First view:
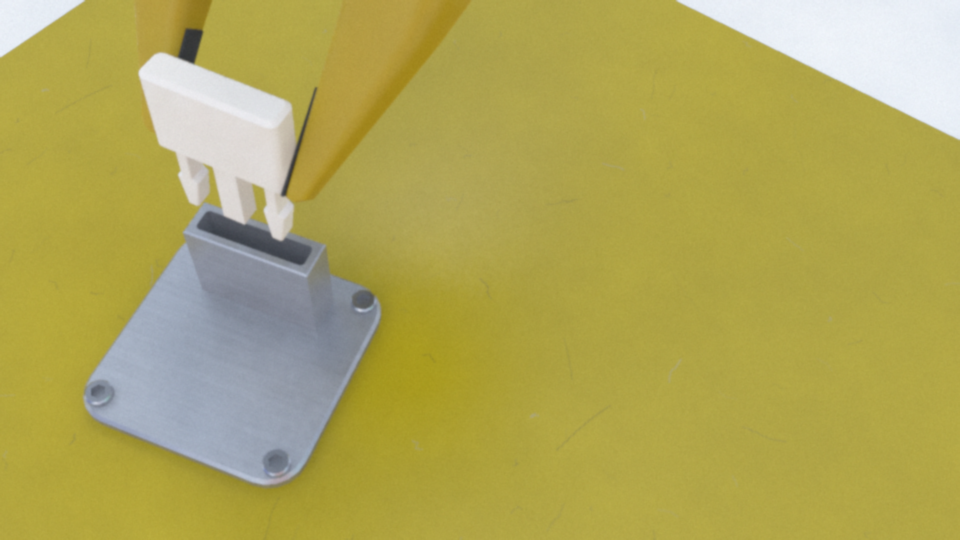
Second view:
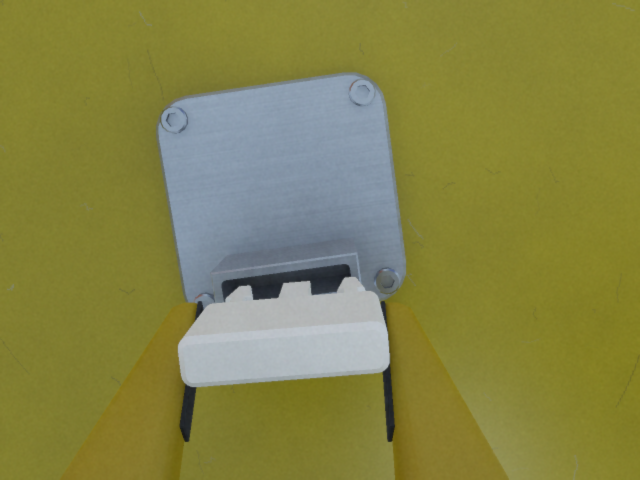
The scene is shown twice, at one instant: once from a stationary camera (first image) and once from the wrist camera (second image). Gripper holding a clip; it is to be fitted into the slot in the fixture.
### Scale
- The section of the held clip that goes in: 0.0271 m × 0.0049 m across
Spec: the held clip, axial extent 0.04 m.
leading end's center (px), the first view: (240,213)
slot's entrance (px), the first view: (254,237)
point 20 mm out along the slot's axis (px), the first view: (241,183)
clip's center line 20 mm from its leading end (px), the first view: (228,155)
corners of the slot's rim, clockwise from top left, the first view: (207,209), (314,247), (302,266), (194,227)
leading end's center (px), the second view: (298,293)
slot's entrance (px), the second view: (286,285)
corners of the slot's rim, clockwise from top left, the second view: (220,281), (349,263), (352,289), (224,307)
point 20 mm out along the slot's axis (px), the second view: (280,306)
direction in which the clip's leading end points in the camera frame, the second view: [0.02, -0.15, 0.99]
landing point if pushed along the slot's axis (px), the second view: (299,286)
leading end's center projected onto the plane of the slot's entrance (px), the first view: (245,232)
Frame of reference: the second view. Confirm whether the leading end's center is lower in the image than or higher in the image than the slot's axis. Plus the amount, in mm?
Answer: 0.3 mm lower
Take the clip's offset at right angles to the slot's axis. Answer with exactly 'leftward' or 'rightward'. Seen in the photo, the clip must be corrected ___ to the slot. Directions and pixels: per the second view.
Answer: leftward
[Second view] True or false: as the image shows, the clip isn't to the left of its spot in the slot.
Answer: True
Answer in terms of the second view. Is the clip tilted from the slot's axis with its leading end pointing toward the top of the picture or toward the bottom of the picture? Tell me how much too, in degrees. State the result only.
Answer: 1 degree up
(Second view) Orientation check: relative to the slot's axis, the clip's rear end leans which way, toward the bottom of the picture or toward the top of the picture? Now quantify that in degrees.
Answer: 1 degree down
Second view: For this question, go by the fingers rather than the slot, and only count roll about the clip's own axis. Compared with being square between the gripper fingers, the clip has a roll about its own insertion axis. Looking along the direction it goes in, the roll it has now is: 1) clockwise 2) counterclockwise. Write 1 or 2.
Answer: 2
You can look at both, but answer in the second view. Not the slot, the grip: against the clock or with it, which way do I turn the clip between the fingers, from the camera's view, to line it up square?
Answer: with
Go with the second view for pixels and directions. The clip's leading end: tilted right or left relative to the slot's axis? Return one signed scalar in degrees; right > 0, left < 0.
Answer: 1
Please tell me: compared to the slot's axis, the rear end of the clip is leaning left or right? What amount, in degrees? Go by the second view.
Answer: 1 degree left
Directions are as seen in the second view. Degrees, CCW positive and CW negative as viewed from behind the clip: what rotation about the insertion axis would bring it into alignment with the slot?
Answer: 3°
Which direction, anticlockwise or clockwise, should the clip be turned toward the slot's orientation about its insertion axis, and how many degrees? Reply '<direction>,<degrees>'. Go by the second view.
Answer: anticlockwise,3
